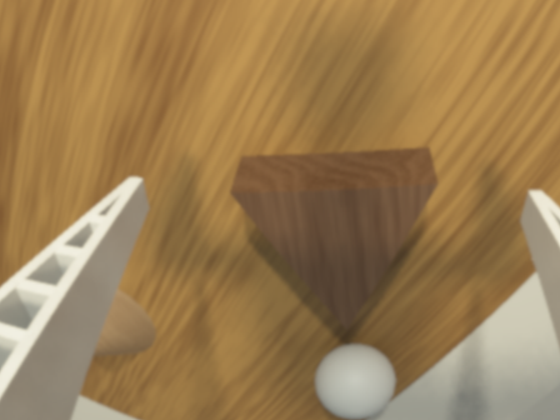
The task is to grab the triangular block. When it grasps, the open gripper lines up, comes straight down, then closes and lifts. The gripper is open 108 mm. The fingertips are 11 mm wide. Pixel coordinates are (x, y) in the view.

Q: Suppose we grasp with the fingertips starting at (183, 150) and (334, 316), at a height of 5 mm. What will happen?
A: The fingers miss it, and close on air.
